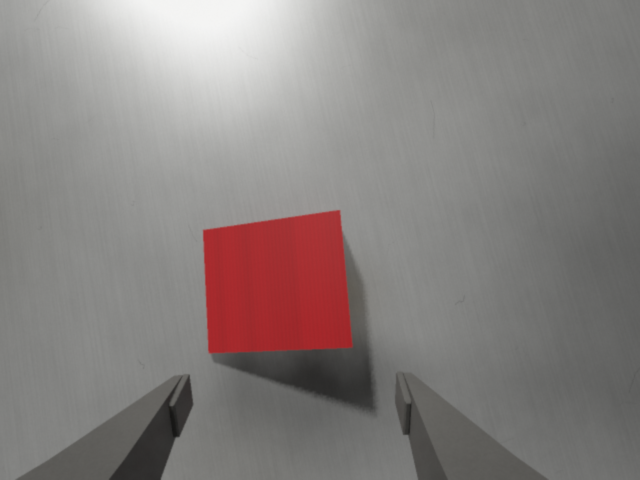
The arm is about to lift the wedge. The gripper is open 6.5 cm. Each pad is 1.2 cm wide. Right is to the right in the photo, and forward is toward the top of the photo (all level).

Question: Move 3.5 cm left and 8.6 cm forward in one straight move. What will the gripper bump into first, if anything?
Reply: Nothing

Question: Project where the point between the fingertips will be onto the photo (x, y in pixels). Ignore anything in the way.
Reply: (195, 130)

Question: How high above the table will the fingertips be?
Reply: 4.3 cm

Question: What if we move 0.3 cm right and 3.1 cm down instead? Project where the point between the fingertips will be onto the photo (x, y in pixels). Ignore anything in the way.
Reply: (306, 370)

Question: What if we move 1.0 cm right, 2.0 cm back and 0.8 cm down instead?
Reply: (324, 443)
